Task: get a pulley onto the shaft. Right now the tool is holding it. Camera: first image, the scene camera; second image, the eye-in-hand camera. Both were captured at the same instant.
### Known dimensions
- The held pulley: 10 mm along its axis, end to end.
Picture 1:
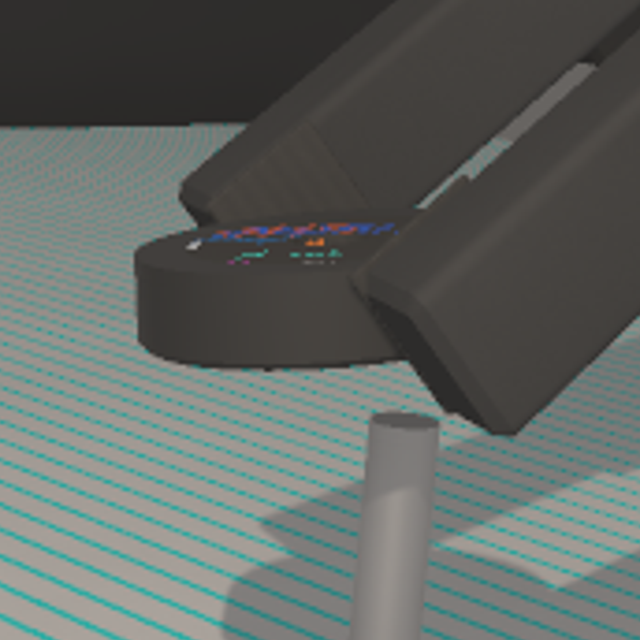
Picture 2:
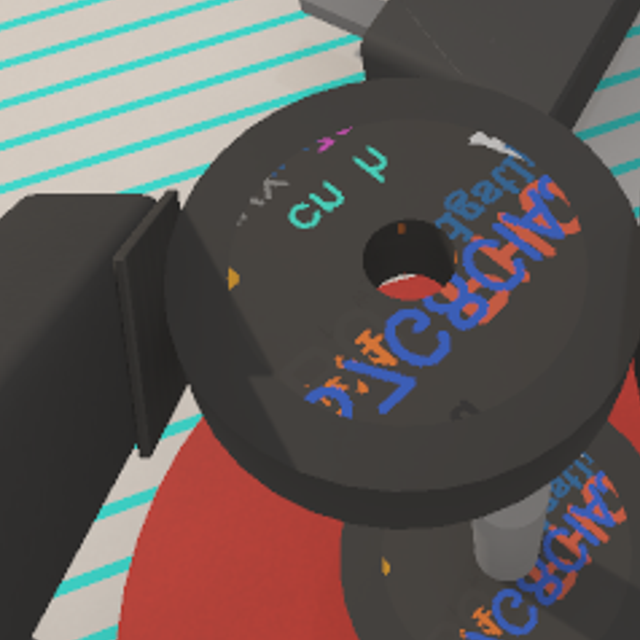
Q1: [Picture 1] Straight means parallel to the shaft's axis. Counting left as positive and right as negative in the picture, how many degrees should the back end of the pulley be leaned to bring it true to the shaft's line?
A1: -8°
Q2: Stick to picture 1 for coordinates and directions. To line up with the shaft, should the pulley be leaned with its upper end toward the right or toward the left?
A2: Its upper end should be leaned toward the right.
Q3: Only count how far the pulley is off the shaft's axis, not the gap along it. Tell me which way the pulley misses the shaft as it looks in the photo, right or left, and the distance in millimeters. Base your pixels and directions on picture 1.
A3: Left, 9 millimeters
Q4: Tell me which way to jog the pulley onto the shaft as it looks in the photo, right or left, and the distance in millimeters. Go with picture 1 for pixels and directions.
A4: Right, 9 millimeters
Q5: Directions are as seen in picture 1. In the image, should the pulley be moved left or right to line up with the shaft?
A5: Right
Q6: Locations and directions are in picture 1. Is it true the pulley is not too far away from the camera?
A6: Yes
